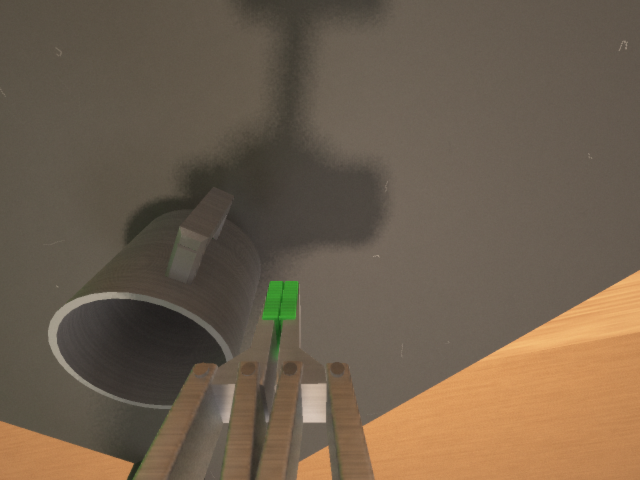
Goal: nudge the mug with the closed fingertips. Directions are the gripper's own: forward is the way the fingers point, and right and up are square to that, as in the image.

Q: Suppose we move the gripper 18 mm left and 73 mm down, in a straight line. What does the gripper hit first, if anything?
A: Nothing

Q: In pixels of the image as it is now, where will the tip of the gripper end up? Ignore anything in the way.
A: [263, 392]

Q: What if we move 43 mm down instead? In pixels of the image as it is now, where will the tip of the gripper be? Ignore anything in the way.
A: [290, 359]

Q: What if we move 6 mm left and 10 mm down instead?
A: [275, 316]

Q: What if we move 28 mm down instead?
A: [288, 339]

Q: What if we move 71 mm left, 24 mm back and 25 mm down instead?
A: [126, 379]
